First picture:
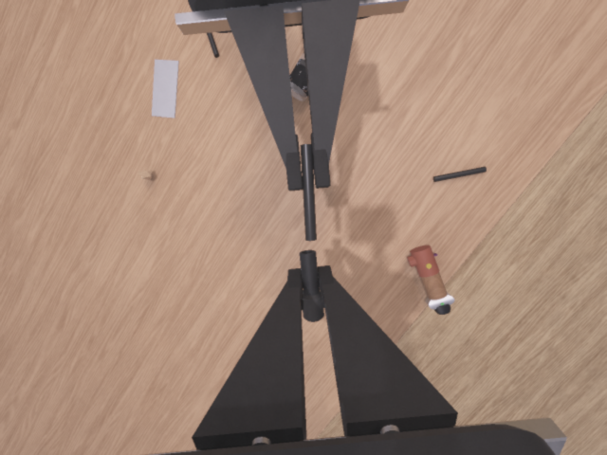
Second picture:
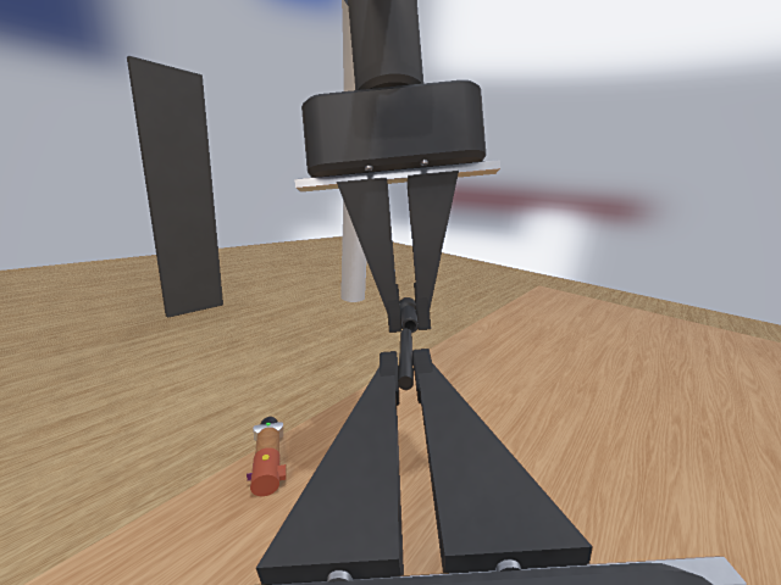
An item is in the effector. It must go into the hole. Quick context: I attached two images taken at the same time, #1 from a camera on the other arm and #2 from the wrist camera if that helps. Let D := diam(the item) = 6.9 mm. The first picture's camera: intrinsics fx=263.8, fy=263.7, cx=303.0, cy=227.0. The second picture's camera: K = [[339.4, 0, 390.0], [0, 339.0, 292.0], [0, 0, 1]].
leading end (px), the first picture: [311, 239]
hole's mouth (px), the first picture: [307, 251]
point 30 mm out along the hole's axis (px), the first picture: [302, 201]
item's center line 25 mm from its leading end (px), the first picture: [309, 198]
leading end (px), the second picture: [406, 334]
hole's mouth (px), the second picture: [410, 325]
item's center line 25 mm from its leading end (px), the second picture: [406, 352]
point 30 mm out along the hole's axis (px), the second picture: [413, 346]
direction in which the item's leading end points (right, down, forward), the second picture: [0.05, -0.26, 0.96]
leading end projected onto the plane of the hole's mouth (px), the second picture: [405, 329]
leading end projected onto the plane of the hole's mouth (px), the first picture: [312, 250]

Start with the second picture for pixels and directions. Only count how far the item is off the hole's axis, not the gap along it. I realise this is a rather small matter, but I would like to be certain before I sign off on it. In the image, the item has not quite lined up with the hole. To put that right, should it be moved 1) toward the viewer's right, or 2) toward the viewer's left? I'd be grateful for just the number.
1

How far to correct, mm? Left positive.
-3.0 mm

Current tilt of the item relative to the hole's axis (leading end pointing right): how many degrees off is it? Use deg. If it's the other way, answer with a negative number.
2

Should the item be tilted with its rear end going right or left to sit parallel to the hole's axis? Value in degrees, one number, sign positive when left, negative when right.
-2

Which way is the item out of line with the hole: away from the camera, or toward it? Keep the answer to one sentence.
It is out of line away from the camera.

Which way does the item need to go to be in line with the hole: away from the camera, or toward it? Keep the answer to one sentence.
It needs to go toward the camera.

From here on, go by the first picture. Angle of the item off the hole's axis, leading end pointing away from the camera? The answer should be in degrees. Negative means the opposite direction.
0

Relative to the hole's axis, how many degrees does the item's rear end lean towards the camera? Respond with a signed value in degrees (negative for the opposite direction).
0

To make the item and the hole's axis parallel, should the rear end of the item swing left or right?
left

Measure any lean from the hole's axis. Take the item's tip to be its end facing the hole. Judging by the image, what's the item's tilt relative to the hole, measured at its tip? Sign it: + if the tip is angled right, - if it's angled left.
-2°

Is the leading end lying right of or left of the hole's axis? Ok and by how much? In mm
2.8 mm right
